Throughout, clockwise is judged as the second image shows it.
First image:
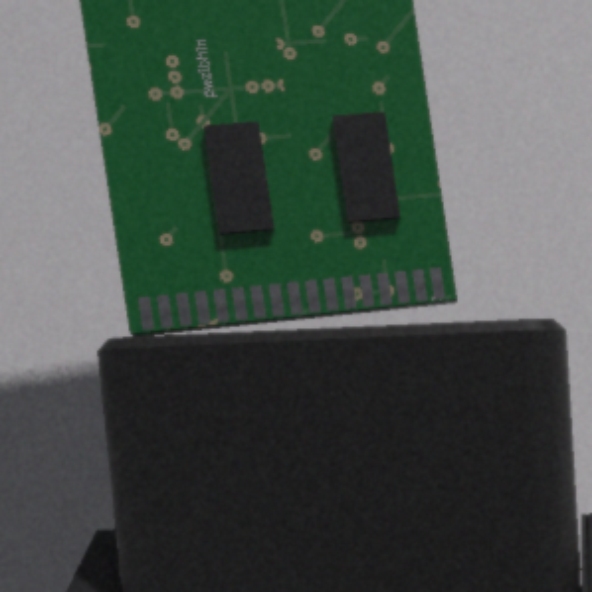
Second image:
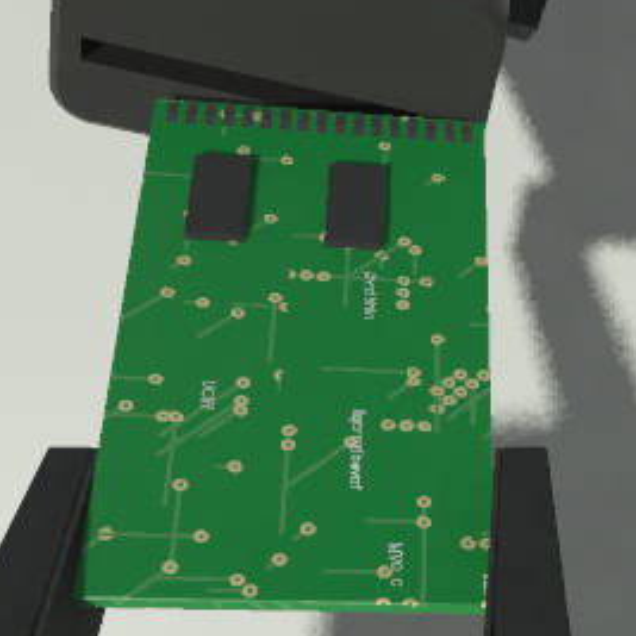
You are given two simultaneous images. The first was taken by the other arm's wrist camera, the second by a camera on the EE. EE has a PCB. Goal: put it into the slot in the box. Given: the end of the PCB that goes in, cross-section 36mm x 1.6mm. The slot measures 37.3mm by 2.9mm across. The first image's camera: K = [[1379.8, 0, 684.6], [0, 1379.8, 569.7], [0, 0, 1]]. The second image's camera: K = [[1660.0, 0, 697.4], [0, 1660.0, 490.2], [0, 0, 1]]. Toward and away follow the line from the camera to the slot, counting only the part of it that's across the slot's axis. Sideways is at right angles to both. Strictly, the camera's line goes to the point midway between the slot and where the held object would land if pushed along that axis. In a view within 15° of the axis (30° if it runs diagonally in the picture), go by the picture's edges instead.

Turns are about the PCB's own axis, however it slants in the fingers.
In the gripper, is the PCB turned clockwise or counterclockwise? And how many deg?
clockwise, 7°
